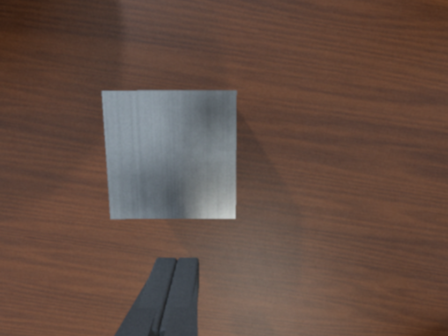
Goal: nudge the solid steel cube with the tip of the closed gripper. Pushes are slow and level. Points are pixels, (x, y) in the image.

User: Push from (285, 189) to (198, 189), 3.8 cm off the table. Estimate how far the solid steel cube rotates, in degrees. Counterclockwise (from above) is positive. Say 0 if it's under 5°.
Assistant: -19
